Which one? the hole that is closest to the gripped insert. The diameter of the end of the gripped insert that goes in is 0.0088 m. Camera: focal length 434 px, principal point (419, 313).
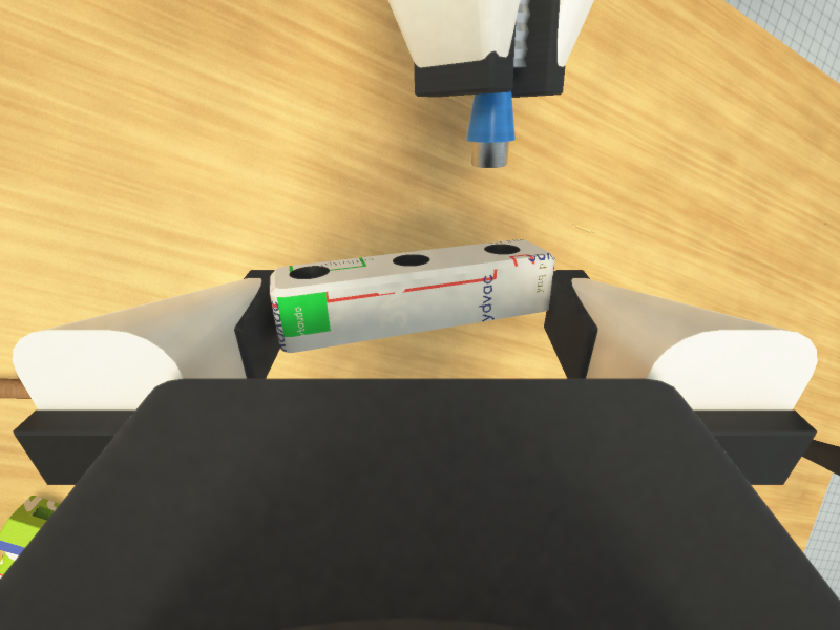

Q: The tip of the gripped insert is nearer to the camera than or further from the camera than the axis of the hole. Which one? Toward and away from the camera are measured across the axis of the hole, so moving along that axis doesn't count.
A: nearer
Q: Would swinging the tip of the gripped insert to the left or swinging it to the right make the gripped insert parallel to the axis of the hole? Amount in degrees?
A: 0 degrees
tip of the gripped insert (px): (489, 165)
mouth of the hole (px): (502, 249)
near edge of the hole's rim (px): (502, 254)
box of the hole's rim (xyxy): [484, 244, 520, 254]
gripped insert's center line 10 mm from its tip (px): (491, 120)
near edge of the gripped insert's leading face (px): (488, 168)
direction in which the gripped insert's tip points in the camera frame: [0.03, 0.88, 0.47]
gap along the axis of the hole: 23.3 mm
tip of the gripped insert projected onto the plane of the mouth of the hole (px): (485, 255)
